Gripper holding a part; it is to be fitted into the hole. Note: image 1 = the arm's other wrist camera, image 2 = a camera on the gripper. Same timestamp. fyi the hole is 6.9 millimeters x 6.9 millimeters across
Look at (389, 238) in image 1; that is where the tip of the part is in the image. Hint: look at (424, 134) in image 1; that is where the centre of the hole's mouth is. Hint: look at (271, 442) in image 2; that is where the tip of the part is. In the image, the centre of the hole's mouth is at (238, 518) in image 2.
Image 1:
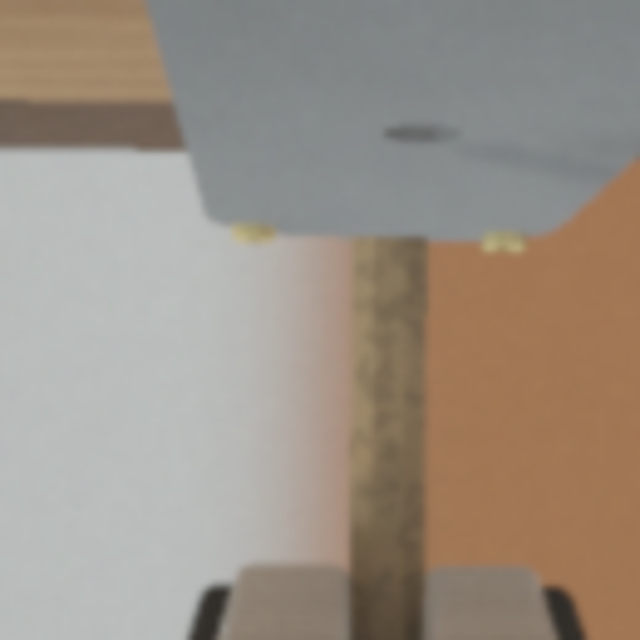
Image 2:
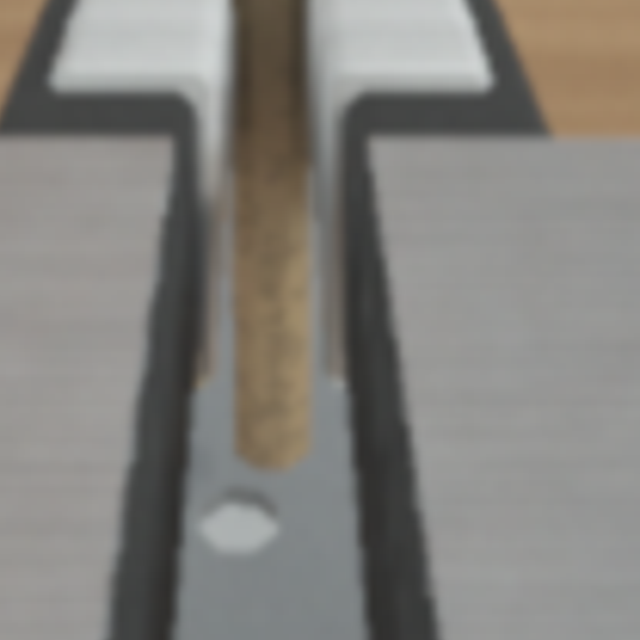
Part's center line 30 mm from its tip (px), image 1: (387, 582)
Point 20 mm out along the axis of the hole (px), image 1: (419, 362)
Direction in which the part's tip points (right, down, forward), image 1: [0.01, -1.00, -0.02]
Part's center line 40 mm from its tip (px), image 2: (270, 36)
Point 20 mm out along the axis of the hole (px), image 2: (239, 345)
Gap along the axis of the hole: 9.3 mm
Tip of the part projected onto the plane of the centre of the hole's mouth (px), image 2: (270, 520)
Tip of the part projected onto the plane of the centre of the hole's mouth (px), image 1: (392, 133)
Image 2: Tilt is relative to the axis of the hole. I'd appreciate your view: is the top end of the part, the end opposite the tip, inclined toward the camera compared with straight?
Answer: No
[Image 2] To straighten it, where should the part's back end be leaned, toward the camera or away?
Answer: It should be leaned toward the camera.
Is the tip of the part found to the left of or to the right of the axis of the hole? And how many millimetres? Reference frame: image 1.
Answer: Left, 2.8 mm
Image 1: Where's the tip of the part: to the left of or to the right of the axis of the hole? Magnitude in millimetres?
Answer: Left, 2.8 mm
